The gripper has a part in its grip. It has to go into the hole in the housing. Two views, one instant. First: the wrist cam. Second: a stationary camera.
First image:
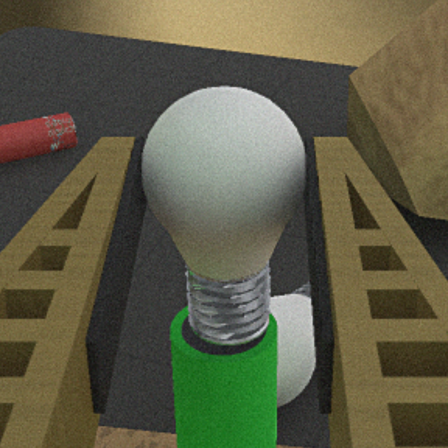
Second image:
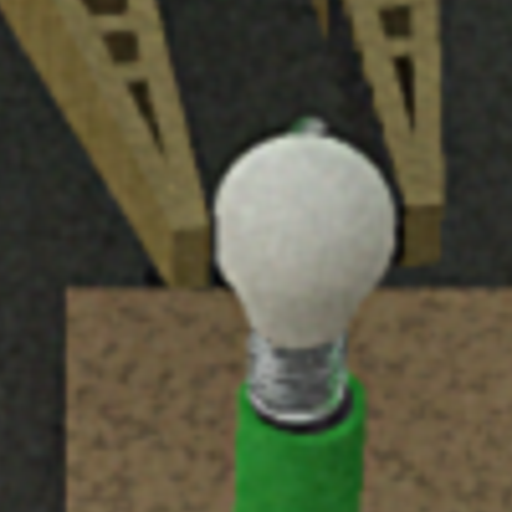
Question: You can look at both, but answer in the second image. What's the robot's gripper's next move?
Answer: Tilt the part's upper end 2 degrees nearer to the camera, pivoting on its leading end. Move the part 0.9 mm to the right. Then slide it straight in.
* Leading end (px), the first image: (229,320)
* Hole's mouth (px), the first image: (223,328)
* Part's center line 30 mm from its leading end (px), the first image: (223,139)
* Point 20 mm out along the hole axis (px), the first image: (221,210)
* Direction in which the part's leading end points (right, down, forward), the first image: [0.01, 0.84, 0.54]
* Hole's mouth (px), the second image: (302,400)
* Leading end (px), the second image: (295,392)
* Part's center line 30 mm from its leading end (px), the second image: (305,197)
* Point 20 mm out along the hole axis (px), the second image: (308,275)
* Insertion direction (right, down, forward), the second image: [-0.05, 0.78, 0.62]
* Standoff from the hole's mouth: 1.3 mm
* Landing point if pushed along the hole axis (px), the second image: (295,400)
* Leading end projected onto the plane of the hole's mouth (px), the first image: (229,328)
